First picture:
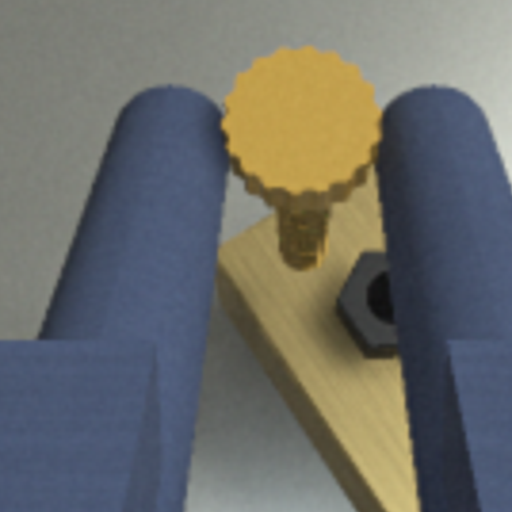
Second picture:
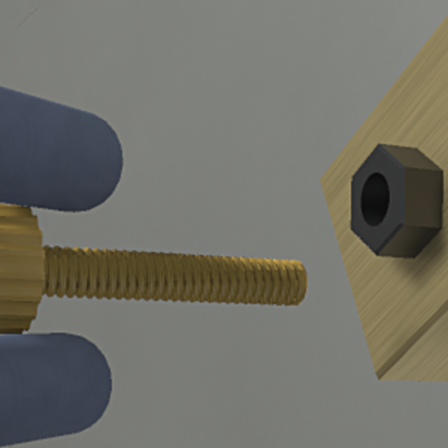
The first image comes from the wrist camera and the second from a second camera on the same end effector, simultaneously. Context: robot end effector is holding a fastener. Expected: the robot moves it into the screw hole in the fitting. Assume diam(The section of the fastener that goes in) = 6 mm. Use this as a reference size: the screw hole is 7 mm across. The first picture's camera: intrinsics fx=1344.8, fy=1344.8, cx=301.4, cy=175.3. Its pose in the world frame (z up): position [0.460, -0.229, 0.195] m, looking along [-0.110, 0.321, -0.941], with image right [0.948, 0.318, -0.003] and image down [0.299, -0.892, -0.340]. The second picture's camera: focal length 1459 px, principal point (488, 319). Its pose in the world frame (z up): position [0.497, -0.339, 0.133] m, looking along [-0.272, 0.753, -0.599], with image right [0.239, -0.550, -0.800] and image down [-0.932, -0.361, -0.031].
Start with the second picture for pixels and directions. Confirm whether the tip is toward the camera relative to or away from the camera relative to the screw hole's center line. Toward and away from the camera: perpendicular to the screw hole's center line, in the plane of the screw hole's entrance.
Away
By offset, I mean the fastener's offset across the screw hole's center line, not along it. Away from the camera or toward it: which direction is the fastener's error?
Away from the camera.
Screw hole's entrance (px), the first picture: (394, 297)
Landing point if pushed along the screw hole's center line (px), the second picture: (355, 286)
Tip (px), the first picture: (303, 248)
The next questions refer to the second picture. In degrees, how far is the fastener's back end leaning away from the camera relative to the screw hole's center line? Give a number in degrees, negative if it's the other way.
0
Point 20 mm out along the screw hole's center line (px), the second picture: (233, 186)
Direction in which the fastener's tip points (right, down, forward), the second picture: [0.80, 0.03, 0.60]
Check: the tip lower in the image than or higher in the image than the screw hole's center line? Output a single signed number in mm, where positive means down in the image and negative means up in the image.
11.3
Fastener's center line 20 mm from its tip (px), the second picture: (148, 276)
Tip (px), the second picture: (297, 283)
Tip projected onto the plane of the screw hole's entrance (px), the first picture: (303, 268)
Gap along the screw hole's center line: 8.6 mm
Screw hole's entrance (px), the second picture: (374, 199)
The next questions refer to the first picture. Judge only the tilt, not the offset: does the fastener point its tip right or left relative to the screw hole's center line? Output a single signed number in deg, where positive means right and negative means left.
0
